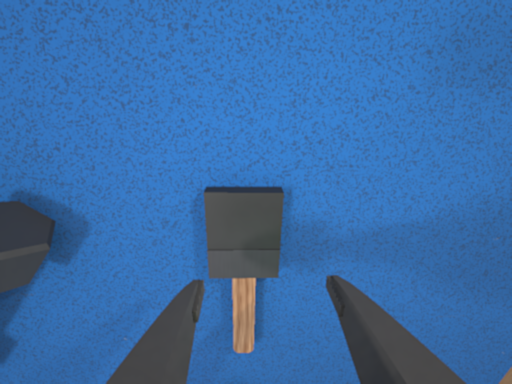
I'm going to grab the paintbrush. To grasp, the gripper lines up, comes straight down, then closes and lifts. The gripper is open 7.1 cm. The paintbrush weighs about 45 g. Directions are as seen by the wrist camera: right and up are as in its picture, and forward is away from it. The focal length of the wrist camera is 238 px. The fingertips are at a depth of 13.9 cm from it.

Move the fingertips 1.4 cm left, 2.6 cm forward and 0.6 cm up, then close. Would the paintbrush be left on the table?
Yes.

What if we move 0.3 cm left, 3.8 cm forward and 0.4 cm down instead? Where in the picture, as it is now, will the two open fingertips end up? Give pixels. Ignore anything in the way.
[211, 270] and [306, 267]

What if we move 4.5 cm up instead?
[204, 207] and [325, 204]
